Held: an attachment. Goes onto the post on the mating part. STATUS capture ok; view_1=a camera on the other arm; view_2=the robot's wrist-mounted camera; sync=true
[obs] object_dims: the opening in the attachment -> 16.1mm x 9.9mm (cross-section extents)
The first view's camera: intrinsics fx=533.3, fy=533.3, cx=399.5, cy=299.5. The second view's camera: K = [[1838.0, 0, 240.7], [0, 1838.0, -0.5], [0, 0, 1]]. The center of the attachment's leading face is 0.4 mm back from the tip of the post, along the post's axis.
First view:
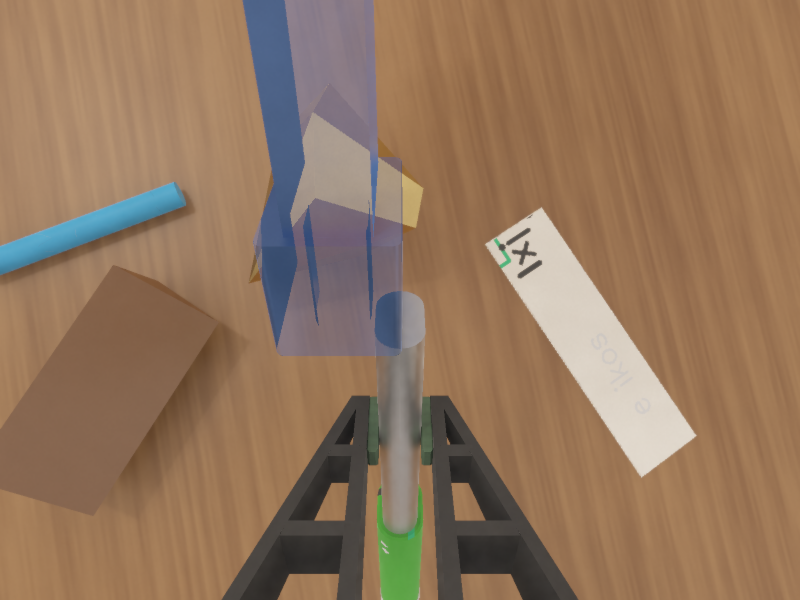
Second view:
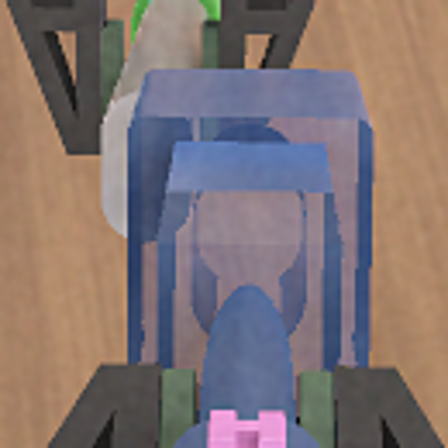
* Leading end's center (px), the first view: (345, 302)
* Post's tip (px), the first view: (399, 318)
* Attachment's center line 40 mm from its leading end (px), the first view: (324, 73)
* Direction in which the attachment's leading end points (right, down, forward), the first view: [0.00, 0.76, 0.65]
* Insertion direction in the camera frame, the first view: [0.00, 0.76, 0.65]
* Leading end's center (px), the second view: (249, 205)
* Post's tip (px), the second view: (146, 167)
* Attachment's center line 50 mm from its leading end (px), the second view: (247, 394)
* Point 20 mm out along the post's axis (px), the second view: (132, 223)
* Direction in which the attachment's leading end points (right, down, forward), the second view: [0.01, -0.15, 0.99]
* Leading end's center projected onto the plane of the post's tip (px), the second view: (249, 204)
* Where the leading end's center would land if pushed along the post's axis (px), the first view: (345, 304)
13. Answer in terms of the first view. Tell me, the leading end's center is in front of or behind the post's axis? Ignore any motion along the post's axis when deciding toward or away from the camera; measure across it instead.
Behind
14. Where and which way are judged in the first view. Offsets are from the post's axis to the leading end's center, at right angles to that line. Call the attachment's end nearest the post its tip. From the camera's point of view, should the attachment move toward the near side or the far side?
Toward the near side.
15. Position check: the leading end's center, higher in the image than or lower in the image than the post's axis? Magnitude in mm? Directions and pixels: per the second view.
Lower, 3.7 mm
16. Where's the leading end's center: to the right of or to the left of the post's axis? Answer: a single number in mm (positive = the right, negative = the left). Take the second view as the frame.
9.8
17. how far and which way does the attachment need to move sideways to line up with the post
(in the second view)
9.8 mm left
